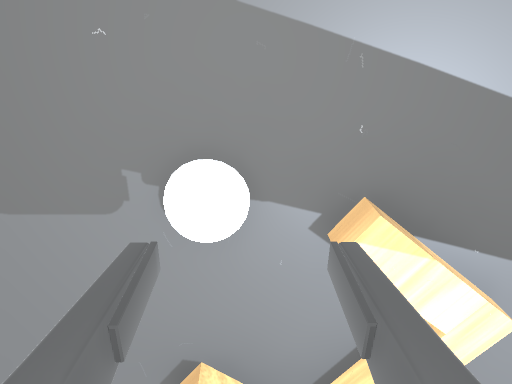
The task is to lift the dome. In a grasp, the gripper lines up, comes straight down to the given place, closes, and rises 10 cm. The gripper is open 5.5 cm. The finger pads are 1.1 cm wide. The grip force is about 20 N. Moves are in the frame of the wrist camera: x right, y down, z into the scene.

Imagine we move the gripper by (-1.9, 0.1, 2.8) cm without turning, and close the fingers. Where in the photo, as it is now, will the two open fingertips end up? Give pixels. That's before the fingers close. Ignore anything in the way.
(134, 245) and (268, 245)

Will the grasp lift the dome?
No.
